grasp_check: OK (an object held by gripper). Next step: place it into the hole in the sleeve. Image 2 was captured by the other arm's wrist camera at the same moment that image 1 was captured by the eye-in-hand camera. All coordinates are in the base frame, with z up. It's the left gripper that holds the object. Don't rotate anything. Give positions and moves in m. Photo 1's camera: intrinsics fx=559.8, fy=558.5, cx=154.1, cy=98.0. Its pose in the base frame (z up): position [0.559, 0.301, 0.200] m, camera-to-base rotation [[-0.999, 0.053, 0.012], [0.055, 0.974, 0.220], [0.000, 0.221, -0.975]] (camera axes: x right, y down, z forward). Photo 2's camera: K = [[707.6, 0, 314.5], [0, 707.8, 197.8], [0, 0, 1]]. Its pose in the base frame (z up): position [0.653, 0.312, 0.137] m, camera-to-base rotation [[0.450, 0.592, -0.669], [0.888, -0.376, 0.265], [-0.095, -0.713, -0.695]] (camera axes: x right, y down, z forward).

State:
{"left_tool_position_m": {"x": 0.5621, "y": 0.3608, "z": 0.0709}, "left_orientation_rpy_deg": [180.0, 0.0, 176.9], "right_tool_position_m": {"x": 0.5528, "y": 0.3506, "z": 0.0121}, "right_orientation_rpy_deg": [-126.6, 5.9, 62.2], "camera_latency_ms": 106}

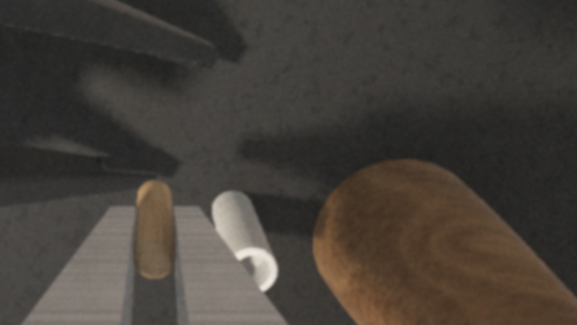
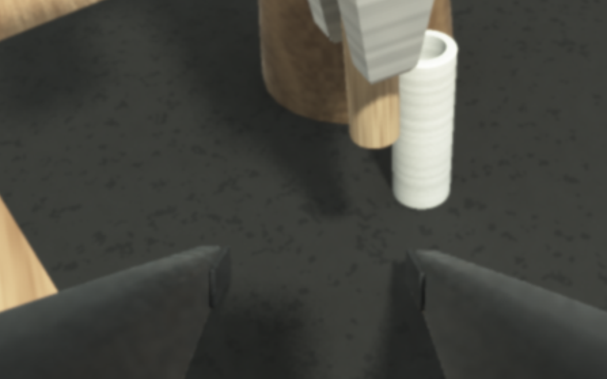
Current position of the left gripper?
{"x": 0.5621, "y": 0.3608, "z": 0.0709}

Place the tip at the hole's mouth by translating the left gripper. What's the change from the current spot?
{"x": -0.0282, "y": 0.0291, "z": -0.0056}
